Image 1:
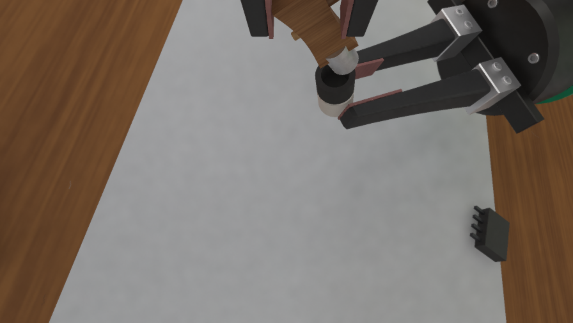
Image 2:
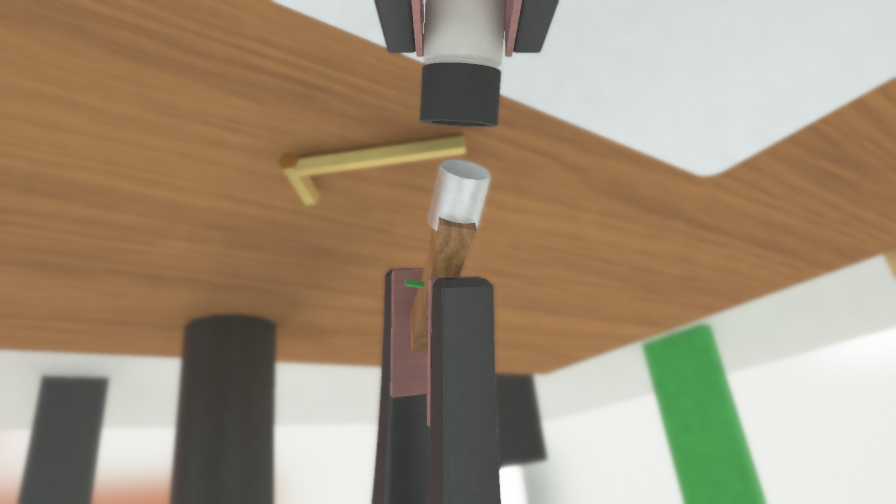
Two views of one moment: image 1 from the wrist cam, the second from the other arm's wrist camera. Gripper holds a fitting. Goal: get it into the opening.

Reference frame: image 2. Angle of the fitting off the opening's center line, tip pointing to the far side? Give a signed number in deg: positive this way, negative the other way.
-20
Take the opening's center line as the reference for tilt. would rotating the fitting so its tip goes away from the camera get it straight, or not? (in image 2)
yes
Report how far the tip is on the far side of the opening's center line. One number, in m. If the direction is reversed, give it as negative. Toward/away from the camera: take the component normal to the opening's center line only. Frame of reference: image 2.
-0.0031
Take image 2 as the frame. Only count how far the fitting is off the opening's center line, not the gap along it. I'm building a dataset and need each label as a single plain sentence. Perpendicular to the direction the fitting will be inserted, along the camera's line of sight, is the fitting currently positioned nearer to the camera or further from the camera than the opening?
It is positioned nearer to the camera.
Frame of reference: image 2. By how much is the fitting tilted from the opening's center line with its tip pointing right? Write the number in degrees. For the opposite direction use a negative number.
9
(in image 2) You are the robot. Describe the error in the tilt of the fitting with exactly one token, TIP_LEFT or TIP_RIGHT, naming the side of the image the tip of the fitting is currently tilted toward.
TIP_RIGHT
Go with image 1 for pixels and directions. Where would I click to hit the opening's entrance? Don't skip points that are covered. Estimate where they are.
(335, 74)
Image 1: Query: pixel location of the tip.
(345, 62)
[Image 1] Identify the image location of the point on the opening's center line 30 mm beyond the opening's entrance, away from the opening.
(334, 22)
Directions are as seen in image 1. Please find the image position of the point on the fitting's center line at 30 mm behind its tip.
(306, 10)
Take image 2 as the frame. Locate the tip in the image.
(465, 169)
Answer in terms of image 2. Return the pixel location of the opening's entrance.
(458, 123)
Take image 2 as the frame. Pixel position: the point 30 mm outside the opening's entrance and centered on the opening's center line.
(449, 277)
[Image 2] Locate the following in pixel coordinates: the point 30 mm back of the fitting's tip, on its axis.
(434, 300)
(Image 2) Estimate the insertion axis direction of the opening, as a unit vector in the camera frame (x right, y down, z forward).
[0.06, -0.99, -0.15]
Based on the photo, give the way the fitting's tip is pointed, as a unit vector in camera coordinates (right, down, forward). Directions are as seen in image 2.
[0.21, -0.86, -0.47]
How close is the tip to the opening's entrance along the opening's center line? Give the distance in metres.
0.0086 m
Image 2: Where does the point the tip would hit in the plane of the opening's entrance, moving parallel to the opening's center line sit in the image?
(468, 122)
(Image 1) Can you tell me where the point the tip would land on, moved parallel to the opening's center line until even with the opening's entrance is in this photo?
(344, 74)
